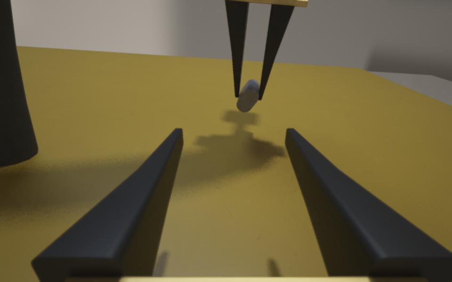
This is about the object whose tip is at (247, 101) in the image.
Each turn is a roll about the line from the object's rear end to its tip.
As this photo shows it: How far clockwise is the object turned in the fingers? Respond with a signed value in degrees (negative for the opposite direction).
31

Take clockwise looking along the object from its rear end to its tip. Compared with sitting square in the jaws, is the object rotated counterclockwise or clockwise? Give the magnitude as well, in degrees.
31 degrees counterclockwise

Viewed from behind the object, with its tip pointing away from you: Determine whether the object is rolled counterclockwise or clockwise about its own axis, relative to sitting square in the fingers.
counterclockwise

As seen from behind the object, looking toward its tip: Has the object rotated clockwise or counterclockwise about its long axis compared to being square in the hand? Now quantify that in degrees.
31 degrees counterclockwise
